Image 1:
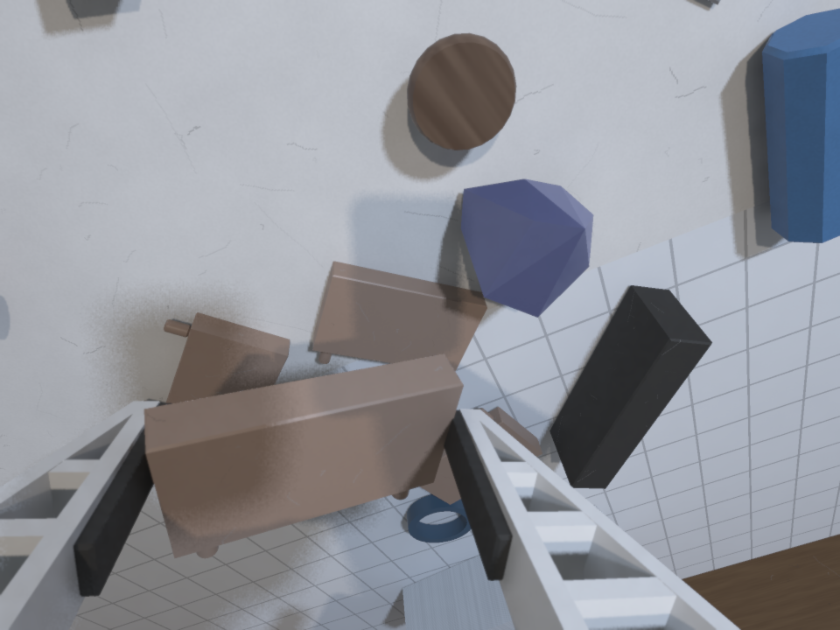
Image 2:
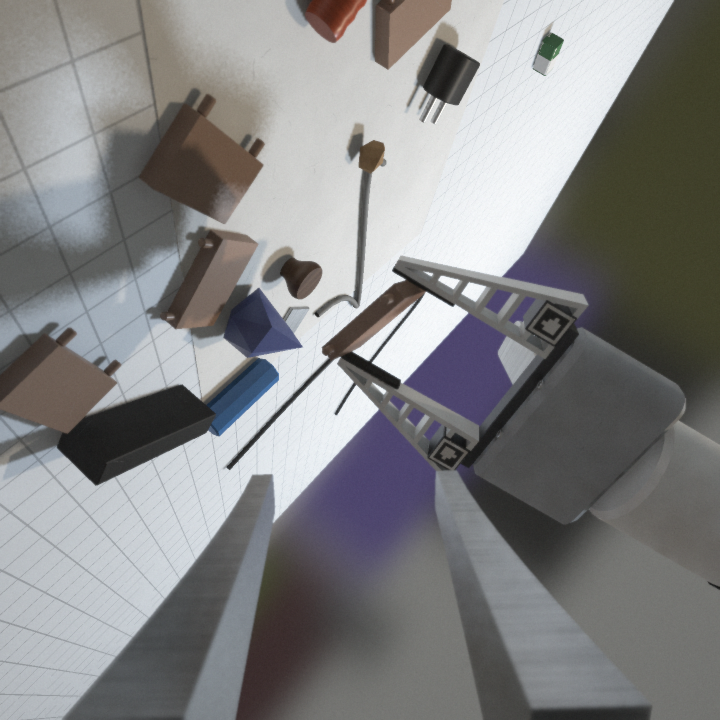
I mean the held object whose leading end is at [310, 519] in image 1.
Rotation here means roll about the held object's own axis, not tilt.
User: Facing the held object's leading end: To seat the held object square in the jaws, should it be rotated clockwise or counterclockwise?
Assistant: Counterclockwise

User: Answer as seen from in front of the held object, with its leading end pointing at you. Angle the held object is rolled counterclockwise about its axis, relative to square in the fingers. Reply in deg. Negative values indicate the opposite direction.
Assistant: -17
